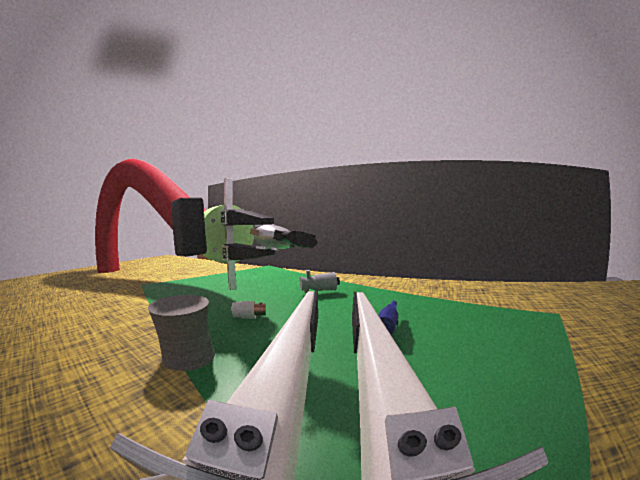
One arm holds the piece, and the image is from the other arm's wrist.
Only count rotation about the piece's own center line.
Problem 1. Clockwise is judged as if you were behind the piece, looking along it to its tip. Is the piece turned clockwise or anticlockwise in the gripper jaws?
anticlockwise

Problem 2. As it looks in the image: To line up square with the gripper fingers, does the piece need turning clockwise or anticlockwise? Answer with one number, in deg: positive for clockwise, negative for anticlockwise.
-16

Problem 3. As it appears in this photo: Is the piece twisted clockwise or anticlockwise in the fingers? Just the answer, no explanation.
clockwise
